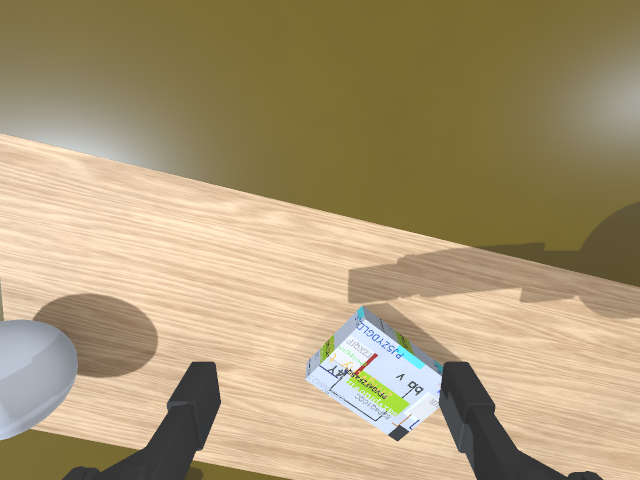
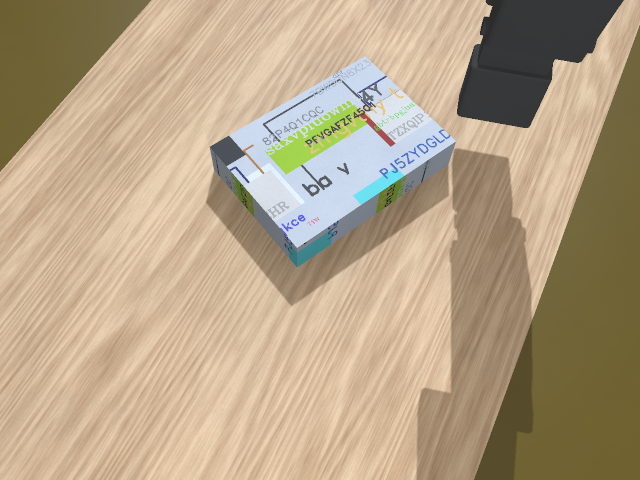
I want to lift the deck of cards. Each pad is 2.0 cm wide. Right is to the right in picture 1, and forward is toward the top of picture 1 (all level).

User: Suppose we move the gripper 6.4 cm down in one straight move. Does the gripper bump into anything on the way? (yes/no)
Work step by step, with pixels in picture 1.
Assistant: Path of the gripper's tip: (328, 383) to (328, 306)
Height above the table: 7.3 cm to 0.9 cm
Nothing is in the way.
Answer: no

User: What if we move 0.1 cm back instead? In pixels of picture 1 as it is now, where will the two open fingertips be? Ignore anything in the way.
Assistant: (219, 384) and (440, 385)

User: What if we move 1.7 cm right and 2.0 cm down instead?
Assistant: (266, 353) and (461, 353)

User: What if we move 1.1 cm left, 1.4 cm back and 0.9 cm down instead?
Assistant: (204, 392) and (406, 393)

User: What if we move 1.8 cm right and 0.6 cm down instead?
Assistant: (263, 373) and (477, 373)
